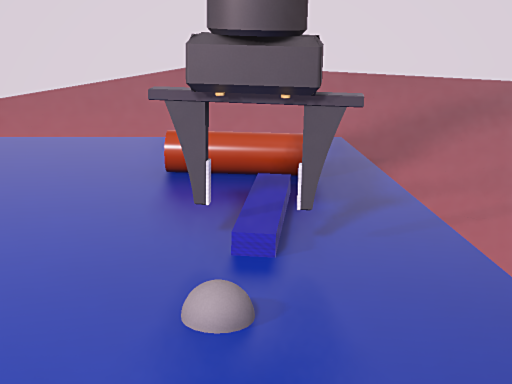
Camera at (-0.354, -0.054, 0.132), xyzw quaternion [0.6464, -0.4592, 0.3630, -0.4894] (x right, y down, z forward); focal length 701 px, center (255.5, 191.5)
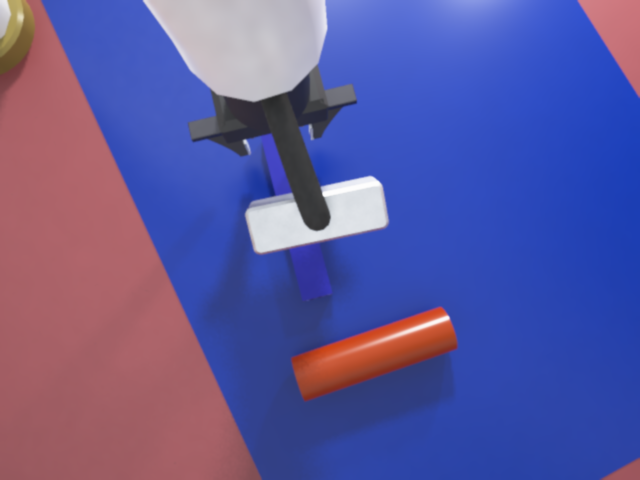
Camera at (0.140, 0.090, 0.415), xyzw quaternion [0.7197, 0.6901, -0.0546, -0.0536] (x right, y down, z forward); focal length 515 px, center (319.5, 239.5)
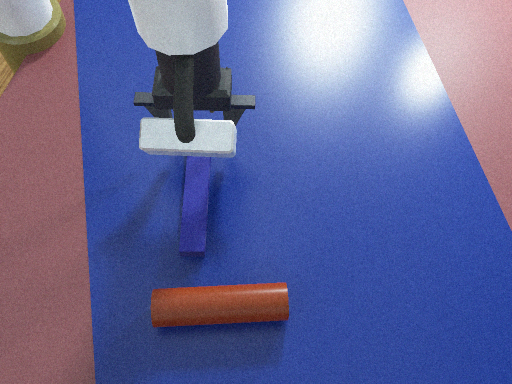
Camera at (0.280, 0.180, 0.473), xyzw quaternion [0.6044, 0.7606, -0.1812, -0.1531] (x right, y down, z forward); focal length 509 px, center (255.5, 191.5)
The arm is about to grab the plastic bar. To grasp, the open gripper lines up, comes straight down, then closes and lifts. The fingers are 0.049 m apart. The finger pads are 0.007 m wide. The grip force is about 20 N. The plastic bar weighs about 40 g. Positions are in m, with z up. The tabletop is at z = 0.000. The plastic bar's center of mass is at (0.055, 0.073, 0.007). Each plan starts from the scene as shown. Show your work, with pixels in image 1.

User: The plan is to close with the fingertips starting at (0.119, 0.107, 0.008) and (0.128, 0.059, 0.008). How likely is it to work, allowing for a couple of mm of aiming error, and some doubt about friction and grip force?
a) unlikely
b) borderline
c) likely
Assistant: Open fingertips: (247, 179) and (314, 182)
Their height above the table: 0.008 m
Way in: clear.
The fingers overlap it by 0.005 m from their tips.
Width at the pads: 0.023 m
Once gripped, the pads press on it head-on.
Weight: about 40 g
Center of mass: (265, 209), 0.069 m horizontally from the middle of where it's gripped
The pads can hold that.
Answer: c

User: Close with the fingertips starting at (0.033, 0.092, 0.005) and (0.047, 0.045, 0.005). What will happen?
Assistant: Open fingertips: (224, 217) and (304, 219)
Their height above the table: 0.005 m
Way in: clear.
The fingers overlap it by 0.008 m from their tips.
Width at the pads: 0.023 m
Once gripped, the pads press on it head-on.
Weight: about 40 g
Center of mass: (265, 209), 0.016 m horizontally from the middle of where it's gripped
The pads can hold that.
Answer: It's held firmly, and lifts cleanly.

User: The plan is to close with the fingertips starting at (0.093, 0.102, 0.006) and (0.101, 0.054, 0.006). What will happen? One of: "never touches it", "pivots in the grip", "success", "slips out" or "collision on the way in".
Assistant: Open fingertips: (241, 191) and (311, 195)
Their height above the table: 0.006 m
Way in: clear.
The fingers overlap it by 0.007 m from their tips.
Width at the pads: 0.023 m
Once gripped, the pads press on it head-on.
Weight: about 40 g
Center of mass: (265, 209), 0.043 m horizontally from the middle of where it's gripped
The pads can hold that.
Answer: success

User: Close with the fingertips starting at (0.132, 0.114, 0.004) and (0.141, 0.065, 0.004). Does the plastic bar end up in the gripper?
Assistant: Open fingertips: (244, 180) and (309, 183)
Their height above the table: 0.004 m
Way in: clear.
Between the pads: nothing. They close 0.010 m to the side of it.
Answer: No

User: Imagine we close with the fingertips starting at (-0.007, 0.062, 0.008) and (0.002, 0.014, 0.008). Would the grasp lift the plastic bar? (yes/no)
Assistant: Open fingertips: (249, 237) and (338, 243)
Their height above the table: 0.008 m
Way in: a finger hits the plastic bar at (246, 231).
Answer: no
